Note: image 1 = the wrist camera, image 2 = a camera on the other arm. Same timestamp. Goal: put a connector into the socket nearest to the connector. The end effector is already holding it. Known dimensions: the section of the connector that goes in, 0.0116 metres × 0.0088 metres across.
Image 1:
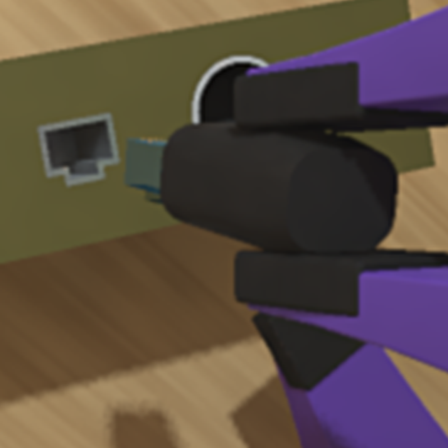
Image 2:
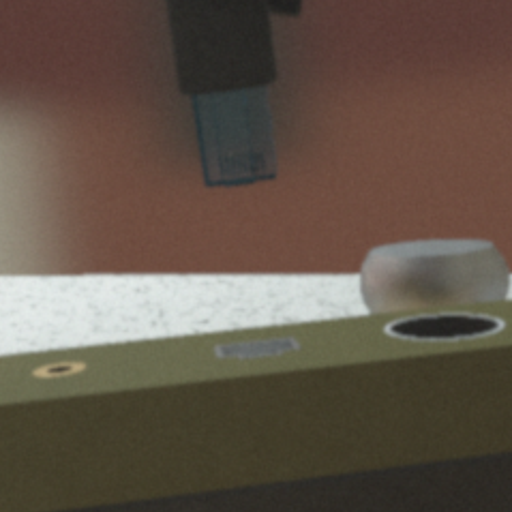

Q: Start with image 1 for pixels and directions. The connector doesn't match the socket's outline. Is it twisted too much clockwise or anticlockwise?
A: clockwise
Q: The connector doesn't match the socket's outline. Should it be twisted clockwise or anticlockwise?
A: anticlockwise
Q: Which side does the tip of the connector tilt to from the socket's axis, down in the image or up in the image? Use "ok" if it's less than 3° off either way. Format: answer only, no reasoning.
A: up
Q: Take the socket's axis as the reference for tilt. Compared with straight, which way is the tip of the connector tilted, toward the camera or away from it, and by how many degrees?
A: Away from the camera, 2.9°
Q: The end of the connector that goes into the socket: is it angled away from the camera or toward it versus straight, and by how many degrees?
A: Away from the camera, 2.9°
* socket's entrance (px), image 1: [78, 144]
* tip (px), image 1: [161, 162]
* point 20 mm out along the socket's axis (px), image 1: [131, 139]
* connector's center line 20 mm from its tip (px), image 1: [233, 177]
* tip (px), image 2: [242, 180]
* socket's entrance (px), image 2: [256, 347]
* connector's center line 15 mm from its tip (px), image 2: [229, 88]
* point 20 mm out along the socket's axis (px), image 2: [246, 230]
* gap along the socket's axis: 29 mm
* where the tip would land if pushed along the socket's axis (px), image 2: [257, 352]
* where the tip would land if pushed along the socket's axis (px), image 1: [81, 166]
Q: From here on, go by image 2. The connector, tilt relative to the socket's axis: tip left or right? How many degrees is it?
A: right, 2.9°
